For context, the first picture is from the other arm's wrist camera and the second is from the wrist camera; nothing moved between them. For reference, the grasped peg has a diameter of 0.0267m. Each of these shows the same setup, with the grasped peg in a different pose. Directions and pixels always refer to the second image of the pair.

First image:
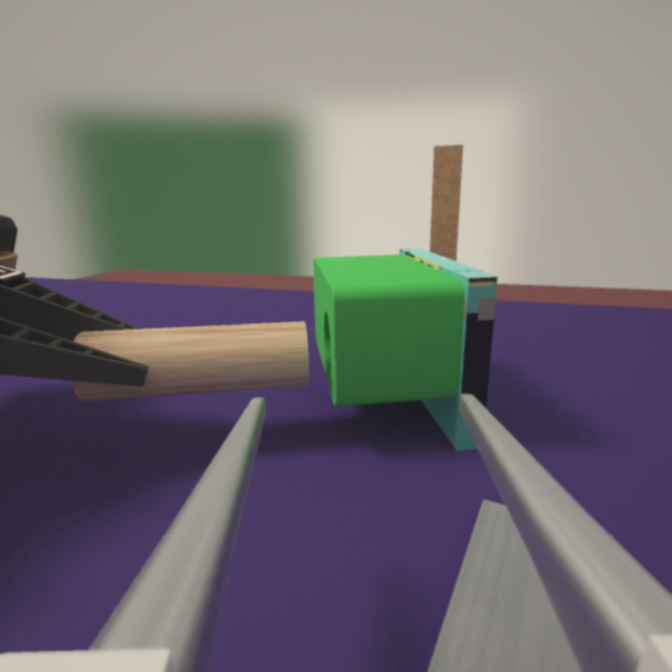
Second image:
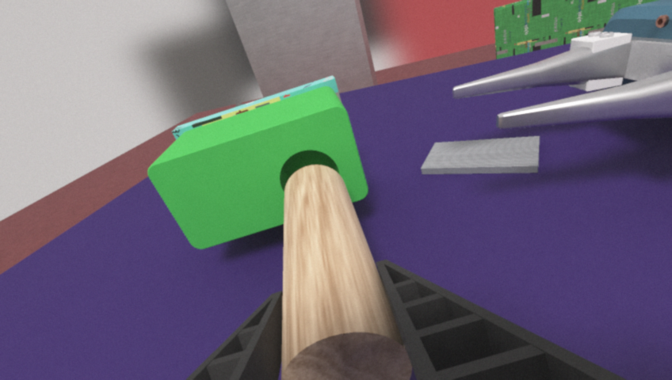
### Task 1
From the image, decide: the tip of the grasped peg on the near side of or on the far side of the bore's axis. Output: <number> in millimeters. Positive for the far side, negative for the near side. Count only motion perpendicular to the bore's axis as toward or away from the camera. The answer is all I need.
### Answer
3.3
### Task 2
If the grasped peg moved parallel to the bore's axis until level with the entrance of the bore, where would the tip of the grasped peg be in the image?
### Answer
(314, 184)

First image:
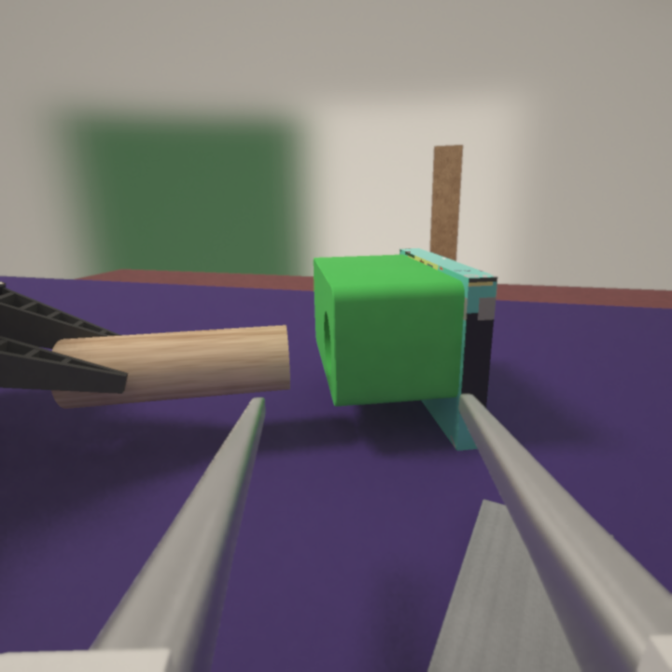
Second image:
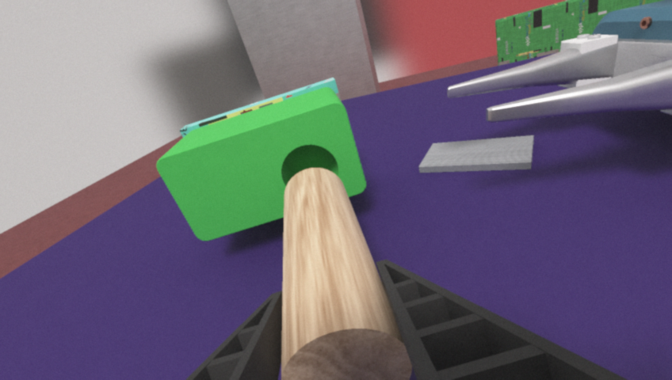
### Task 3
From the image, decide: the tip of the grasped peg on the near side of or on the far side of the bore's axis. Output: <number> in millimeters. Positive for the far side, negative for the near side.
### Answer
4.9
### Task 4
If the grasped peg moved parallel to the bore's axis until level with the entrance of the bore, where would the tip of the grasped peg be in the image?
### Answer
(313, 181)

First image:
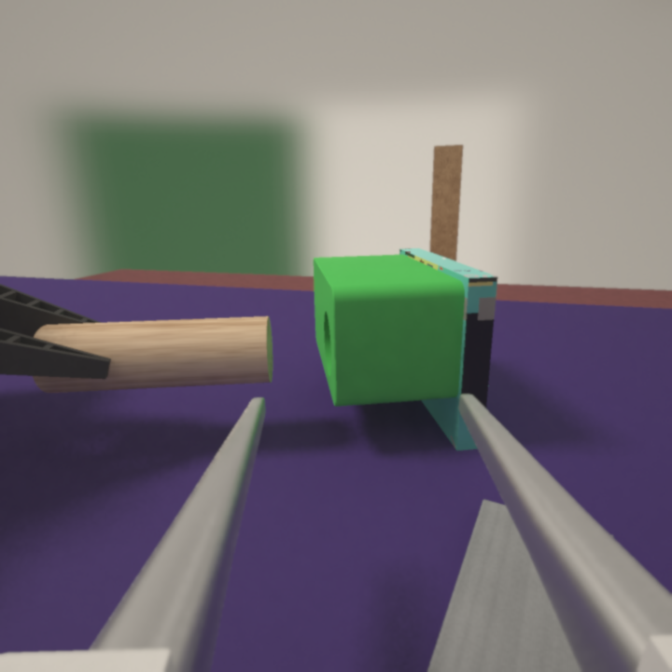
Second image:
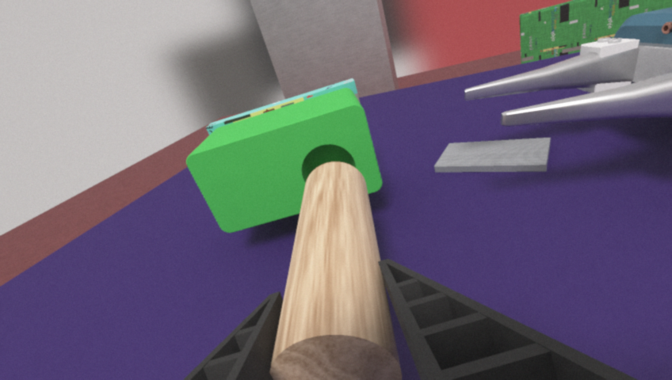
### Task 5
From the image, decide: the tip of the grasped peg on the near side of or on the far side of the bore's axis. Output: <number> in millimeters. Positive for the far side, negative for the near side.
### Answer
-0.1
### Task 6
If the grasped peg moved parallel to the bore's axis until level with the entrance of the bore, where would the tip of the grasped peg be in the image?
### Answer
(333, 169)

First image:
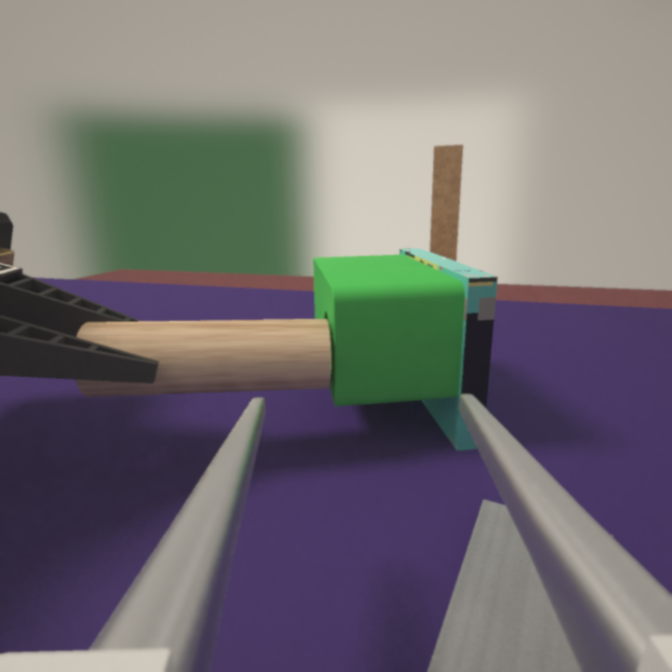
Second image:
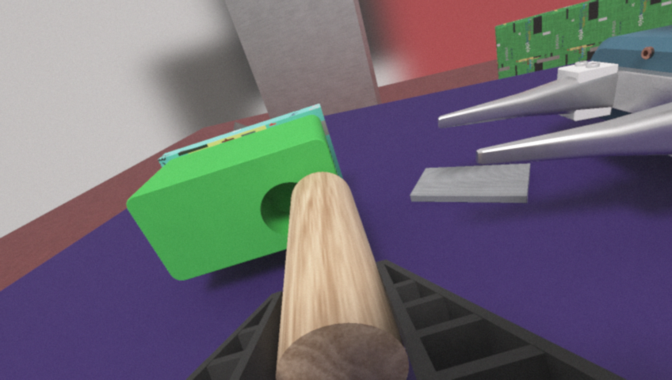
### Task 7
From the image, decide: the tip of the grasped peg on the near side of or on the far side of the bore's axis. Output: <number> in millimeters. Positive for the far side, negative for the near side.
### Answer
-4.7
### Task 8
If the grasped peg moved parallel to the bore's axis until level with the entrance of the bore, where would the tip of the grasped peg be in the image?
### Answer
(321, 199)

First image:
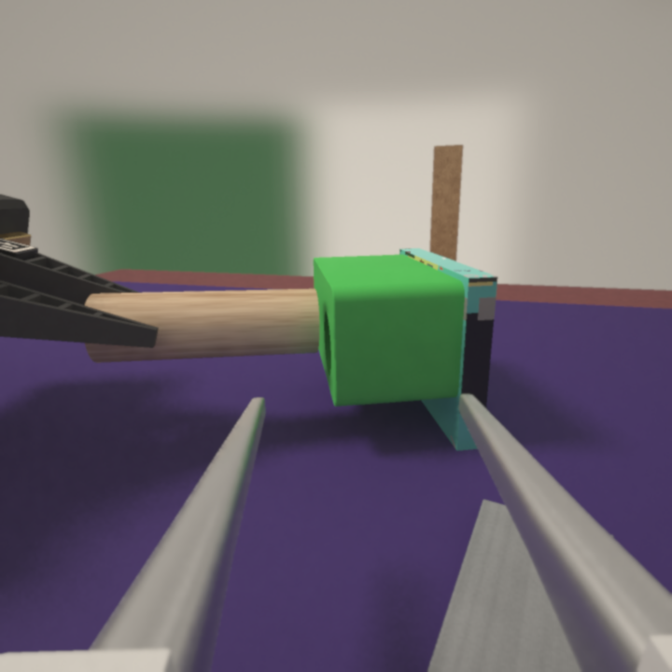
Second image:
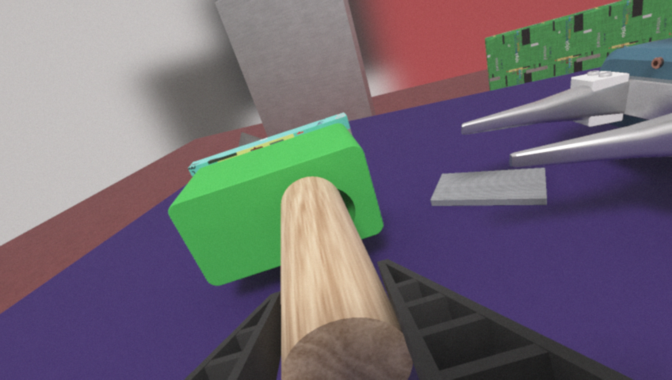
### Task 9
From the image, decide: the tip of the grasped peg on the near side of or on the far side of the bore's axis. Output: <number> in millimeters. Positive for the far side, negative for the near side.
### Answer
-7.9
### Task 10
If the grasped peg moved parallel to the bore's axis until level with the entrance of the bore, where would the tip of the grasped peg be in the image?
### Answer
(311, 201)

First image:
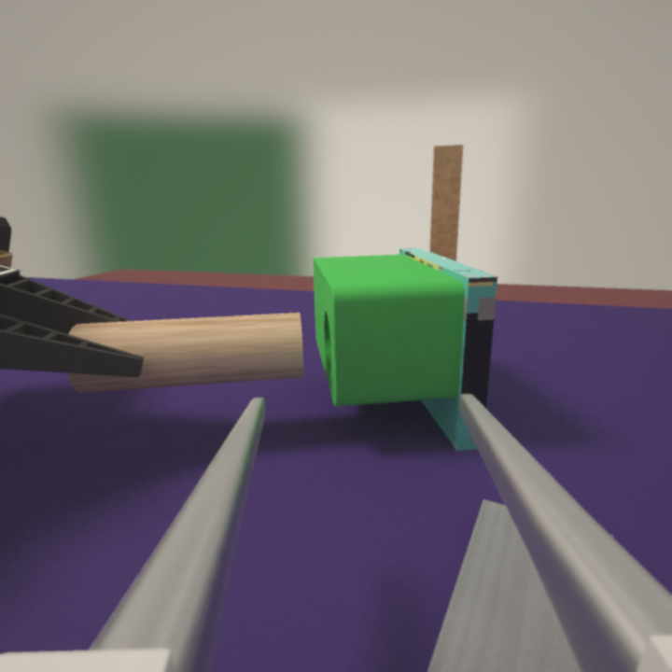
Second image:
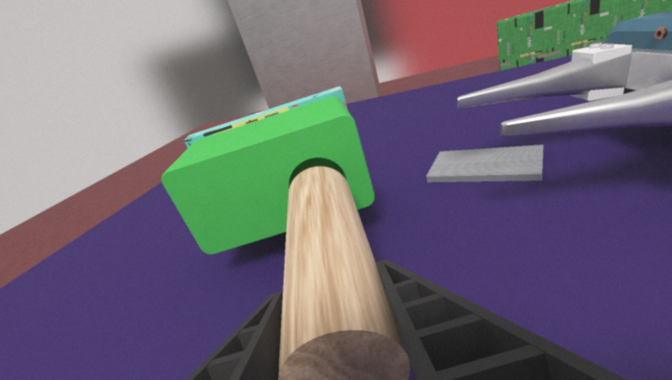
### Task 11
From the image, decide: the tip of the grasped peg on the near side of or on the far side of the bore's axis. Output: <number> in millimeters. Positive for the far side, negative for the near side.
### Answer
0.0
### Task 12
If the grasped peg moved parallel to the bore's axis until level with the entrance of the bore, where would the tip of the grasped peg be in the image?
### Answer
(318, 185)
